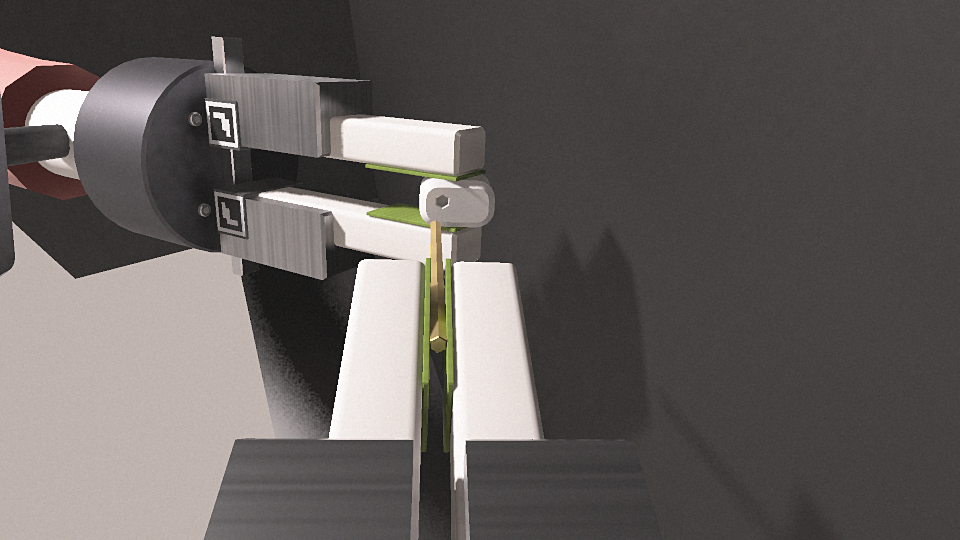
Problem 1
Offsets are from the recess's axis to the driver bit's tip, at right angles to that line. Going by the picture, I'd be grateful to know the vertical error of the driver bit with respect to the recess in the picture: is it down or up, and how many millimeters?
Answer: Down, 5.4 mm
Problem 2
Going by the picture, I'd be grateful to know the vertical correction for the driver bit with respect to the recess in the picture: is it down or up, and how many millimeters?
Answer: Up, 5.4 mm
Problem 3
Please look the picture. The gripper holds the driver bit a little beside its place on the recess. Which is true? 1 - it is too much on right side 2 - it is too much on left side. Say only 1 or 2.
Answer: 2
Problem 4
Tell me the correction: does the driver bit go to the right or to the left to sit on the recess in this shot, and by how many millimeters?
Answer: To the right, 2.2 millimeters
